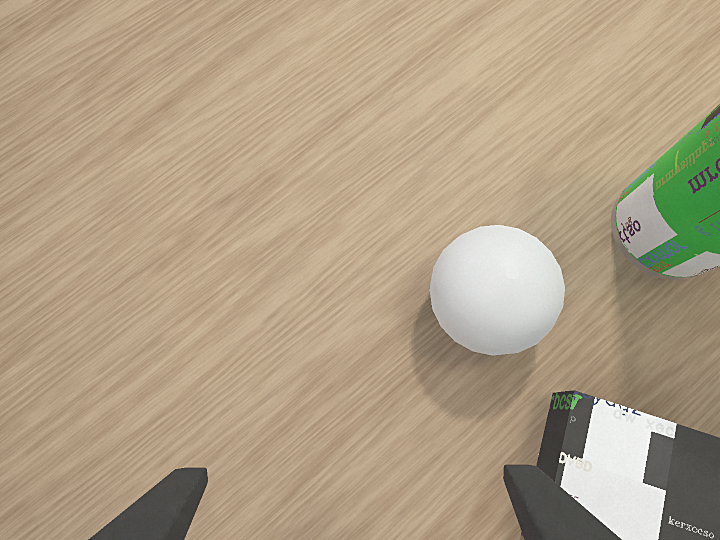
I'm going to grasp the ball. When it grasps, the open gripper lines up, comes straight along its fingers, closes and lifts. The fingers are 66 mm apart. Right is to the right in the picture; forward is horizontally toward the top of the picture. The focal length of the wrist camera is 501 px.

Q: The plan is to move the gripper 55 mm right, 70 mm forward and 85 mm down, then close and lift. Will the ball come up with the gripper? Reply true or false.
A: true

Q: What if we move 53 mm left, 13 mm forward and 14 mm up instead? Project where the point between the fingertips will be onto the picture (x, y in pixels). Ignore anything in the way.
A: (95, 413)

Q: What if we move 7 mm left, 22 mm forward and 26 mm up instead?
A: (314, 360)

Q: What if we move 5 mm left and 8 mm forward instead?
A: (334, 437)

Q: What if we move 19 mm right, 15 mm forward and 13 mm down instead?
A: (431, 404)
